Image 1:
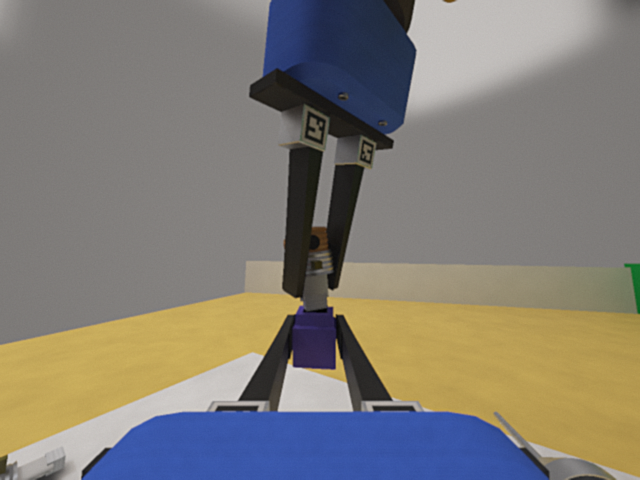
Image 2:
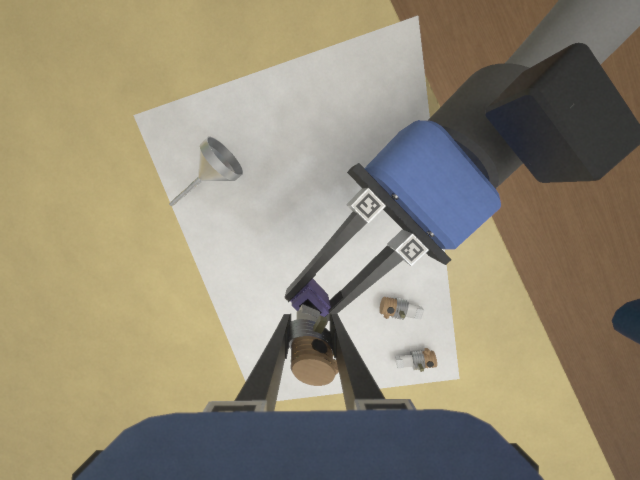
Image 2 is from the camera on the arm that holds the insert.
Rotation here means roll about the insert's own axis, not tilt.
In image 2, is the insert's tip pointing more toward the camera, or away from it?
Away
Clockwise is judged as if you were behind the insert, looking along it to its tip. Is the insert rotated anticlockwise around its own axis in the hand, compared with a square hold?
No
